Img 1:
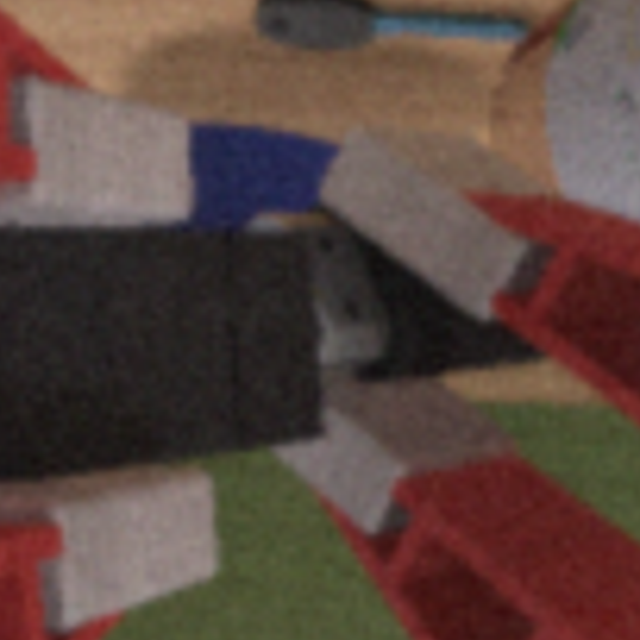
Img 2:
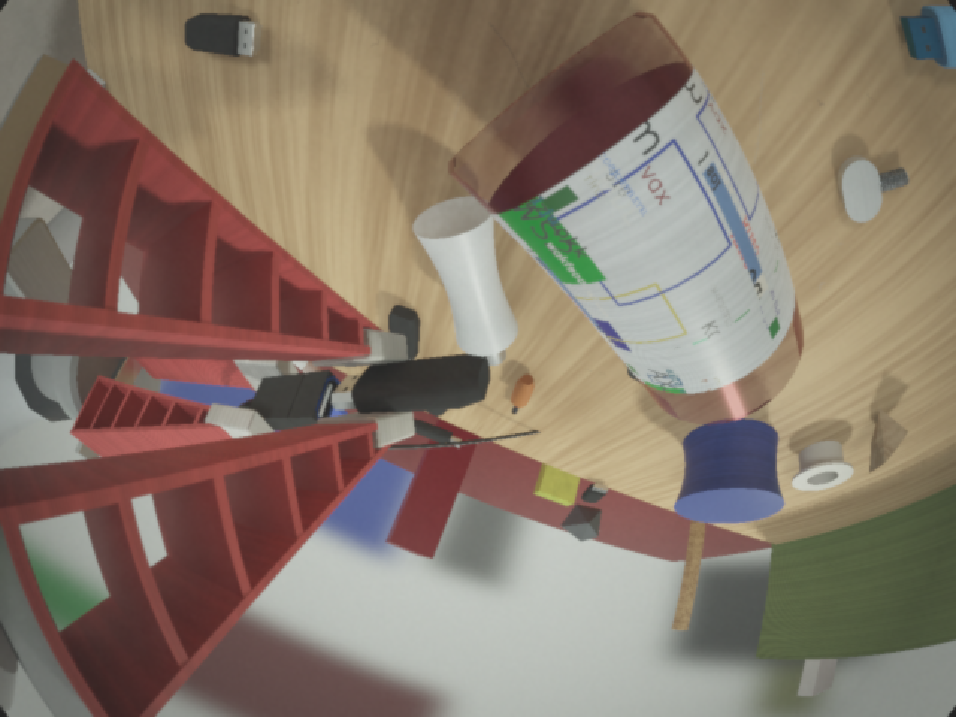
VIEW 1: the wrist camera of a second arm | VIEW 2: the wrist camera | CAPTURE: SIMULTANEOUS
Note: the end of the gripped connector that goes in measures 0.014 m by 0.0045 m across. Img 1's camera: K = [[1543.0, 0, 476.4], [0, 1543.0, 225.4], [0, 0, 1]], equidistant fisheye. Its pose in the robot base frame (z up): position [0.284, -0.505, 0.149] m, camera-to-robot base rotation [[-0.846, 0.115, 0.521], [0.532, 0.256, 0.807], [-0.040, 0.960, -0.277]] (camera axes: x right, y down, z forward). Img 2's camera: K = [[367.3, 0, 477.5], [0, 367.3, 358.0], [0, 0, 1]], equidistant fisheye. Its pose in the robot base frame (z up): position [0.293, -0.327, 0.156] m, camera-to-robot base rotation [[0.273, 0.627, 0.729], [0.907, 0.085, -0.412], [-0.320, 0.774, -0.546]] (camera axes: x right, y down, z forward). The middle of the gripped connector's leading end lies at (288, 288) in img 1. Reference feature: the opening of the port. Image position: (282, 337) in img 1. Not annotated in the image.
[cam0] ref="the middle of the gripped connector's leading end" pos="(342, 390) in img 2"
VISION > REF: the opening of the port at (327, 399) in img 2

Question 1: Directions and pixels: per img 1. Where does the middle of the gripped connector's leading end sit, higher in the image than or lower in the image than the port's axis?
Higher

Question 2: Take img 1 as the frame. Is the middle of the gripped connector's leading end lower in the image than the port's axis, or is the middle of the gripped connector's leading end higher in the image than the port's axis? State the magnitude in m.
Higher, 0.0041 m

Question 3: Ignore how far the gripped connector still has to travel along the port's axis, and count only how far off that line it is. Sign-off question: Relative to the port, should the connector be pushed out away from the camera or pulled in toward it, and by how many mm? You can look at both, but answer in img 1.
In toward the camera, 1.6 mm

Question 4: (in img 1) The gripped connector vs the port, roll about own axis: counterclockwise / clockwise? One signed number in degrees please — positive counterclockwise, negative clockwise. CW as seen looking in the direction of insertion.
-22
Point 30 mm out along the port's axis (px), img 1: (475, 323)
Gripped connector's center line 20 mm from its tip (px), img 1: (420, 284)
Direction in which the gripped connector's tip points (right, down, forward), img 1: [-0.53, -0.02, -0.85]
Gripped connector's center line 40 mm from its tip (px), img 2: (465, 379)
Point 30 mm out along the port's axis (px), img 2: (415, 393)
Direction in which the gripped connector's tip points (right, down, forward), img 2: [-0.96, 0.11, 0.27]
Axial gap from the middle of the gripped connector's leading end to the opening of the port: 0.0031 m
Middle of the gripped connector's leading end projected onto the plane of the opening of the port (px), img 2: (334, 391)
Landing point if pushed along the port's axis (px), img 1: (265, 288)
